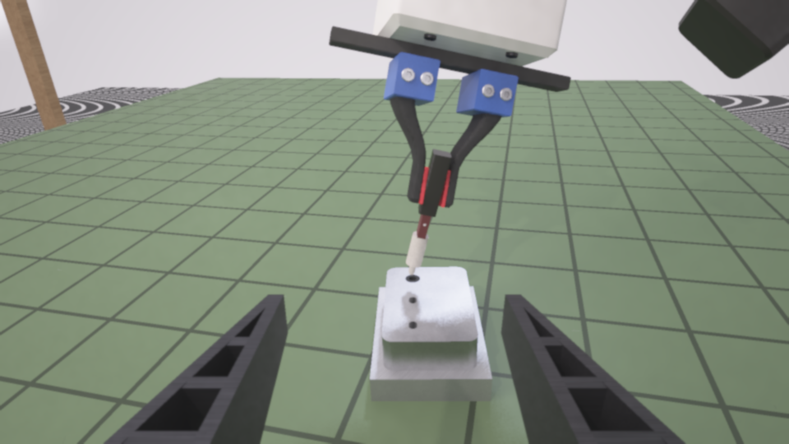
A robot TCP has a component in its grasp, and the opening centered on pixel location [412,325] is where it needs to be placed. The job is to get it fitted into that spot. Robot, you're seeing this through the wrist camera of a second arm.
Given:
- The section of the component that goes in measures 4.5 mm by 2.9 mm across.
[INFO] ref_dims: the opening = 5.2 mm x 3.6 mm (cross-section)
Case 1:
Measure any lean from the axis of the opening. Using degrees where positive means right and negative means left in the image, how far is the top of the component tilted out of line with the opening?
14°
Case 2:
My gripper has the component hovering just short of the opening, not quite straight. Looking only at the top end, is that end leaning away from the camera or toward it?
Away from the camera.
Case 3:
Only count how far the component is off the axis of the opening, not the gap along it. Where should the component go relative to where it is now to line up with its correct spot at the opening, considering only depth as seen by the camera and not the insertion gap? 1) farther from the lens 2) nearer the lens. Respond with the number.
2
